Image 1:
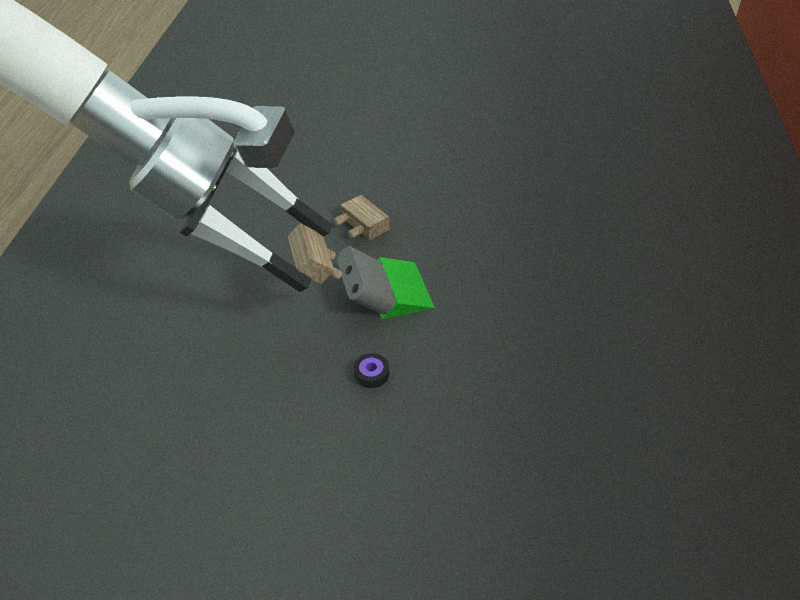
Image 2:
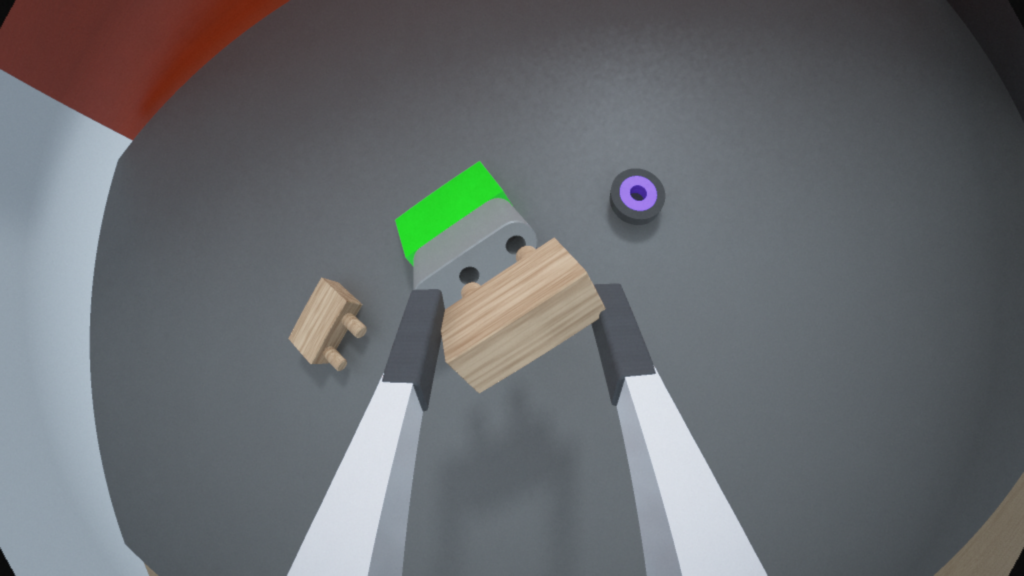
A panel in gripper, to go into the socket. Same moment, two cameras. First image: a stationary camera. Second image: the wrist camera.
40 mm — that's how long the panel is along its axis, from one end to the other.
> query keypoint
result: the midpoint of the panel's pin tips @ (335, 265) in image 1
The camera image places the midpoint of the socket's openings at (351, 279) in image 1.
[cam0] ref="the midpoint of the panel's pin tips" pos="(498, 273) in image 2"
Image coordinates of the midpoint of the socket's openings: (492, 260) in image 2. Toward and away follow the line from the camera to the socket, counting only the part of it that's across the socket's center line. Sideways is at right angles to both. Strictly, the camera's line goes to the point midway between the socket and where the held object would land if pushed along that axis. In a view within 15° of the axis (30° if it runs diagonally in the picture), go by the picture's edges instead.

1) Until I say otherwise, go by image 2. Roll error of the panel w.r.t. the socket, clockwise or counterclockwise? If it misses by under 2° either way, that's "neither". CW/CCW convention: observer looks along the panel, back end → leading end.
neither
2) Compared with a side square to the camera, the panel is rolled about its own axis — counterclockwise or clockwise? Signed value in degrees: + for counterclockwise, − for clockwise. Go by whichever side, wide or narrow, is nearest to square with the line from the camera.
9
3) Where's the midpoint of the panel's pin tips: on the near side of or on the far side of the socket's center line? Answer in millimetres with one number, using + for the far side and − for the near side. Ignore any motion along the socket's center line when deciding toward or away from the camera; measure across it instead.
-6
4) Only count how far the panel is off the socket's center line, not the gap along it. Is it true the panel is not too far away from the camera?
Yes
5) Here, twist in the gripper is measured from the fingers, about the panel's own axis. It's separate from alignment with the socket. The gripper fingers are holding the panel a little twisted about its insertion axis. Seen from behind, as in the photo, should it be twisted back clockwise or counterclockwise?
Clockwise
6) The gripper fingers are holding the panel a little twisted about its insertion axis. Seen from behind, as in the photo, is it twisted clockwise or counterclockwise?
Counterclockwise
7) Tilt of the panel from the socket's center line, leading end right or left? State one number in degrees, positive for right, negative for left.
0
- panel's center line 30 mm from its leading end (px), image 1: (307, 251)
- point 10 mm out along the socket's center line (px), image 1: (342, 274)
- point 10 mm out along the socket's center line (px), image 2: (497, 270)
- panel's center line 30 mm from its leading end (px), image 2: (520, 319)
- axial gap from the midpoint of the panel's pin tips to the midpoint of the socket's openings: 23 mm
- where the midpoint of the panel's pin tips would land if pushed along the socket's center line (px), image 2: (487, 249)
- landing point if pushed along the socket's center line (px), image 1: (356, 275)
